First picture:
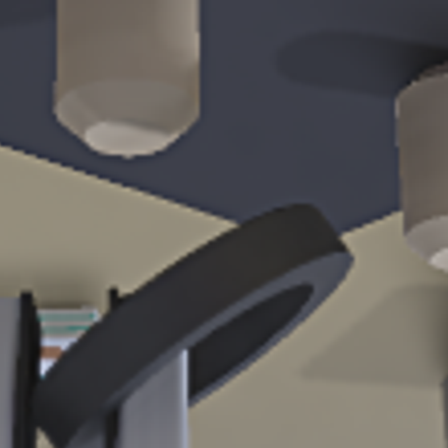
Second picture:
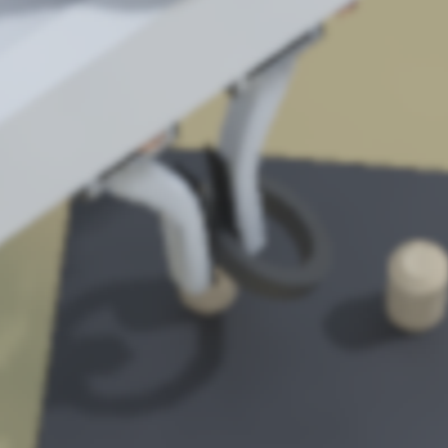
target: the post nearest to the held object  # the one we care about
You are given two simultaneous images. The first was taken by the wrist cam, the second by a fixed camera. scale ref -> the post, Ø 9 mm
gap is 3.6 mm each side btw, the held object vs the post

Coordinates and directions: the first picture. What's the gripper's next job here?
Tilt the held object's rear end 34° to the left and 5° nearer to the camera, pivoting on its leading end. Shift the held object 2.9 mm to the left and 7.9 mm nearer to the camera. Then guide it straight on.
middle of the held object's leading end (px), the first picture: [174, 309]
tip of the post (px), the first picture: [127, 137]
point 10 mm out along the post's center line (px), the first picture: [127, 289]
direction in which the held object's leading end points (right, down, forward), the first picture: [-0.58, -0.78, 0.22]
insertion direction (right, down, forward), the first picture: [-0.04, -0.92, 0.39]
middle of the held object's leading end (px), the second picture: [254, 244]
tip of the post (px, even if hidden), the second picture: [208, 244]
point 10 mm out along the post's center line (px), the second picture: [208, 211]
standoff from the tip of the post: 8.5 mm
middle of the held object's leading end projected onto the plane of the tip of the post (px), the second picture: [253, 271]
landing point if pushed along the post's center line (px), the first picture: [173, 188]
